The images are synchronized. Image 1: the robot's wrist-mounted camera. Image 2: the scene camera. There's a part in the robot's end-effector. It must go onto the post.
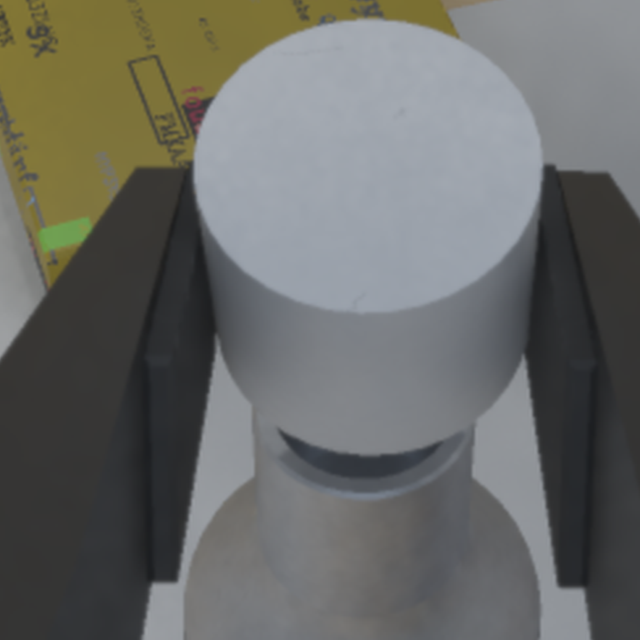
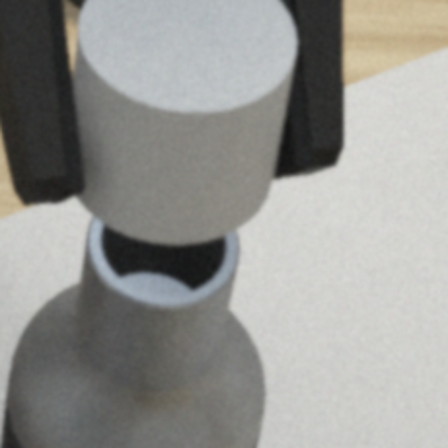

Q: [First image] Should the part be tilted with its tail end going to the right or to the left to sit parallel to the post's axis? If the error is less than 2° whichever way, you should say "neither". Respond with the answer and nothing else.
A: neither

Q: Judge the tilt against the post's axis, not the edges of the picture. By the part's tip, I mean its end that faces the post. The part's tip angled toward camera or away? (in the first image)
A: away

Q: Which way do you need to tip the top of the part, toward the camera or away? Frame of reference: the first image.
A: away

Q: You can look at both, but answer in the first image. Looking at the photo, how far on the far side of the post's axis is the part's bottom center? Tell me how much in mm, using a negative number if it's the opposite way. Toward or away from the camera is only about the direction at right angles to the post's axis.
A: -1

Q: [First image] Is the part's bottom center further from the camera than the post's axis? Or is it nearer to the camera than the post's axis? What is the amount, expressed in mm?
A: nearer, 1 mm

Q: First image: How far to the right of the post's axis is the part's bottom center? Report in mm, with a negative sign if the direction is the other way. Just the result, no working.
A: 1

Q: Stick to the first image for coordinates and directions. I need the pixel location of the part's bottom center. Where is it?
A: (373, 314)

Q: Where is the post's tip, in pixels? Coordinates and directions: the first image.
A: (363, 400)

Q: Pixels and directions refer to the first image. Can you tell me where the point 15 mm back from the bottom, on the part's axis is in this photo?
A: (368, 191)

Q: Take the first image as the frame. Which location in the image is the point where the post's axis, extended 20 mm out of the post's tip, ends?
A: (365, 218)

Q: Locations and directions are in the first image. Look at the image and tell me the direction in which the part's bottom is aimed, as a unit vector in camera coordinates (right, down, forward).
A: [0.02, 0.56, 0.83]

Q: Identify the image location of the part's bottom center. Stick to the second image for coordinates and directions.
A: (167, 168)

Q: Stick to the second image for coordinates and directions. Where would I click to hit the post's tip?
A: (163, 242)

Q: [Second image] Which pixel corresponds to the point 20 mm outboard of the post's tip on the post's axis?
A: (185, 125)

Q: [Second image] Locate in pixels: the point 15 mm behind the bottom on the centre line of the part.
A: (183, 60)

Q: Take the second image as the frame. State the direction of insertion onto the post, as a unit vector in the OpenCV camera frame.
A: [0.01, 0.56, 0.83]

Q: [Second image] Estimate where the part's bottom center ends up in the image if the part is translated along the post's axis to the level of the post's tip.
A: (155, 234)

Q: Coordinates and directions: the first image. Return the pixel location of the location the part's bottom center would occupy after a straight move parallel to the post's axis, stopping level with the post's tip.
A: (371, 413)
